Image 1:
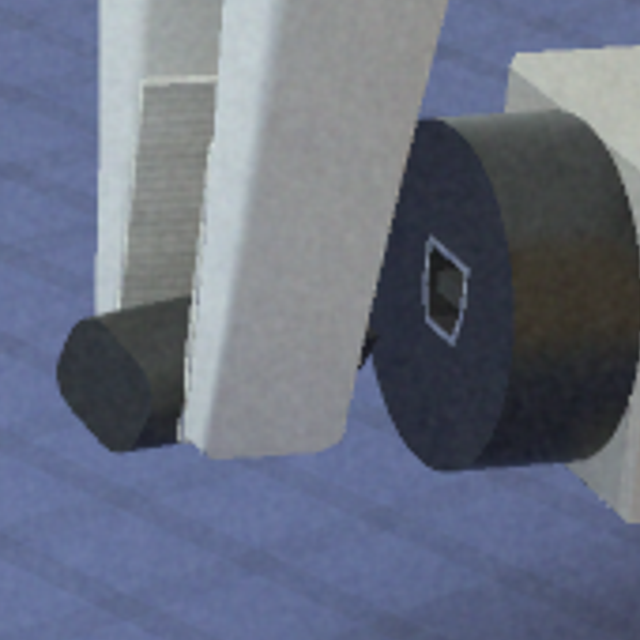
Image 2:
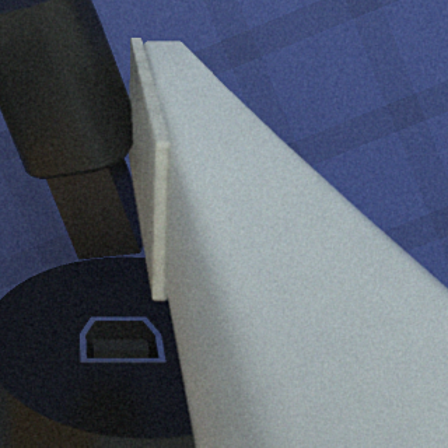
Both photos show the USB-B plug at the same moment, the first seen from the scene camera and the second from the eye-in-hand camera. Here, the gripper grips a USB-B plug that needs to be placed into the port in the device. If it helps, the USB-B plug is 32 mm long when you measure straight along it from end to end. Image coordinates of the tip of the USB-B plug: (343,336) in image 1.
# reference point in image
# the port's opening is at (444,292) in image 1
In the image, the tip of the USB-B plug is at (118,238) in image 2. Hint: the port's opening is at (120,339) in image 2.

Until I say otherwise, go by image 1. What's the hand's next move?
Swing the USB-B plug's back end 5 deg toward the top of the picture and 20 deg further from the camera, pivoting on its tip. Turn it 21 deg anticlockwise, as seen from its back end. Move the USB-B plug 3.6 mm toward the top of the picture and 1.4 mm nearer to the camera. Then push it straight in.
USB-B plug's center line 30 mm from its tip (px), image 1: (122,381)
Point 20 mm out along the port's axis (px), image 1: (261,306)
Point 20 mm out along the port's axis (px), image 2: (122,179)
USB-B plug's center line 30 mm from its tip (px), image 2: (29,13)
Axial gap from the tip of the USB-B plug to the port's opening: 10.7 mm
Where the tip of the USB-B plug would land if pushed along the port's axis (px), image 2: (117,320)
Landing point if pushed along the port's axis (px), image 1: (440,328)
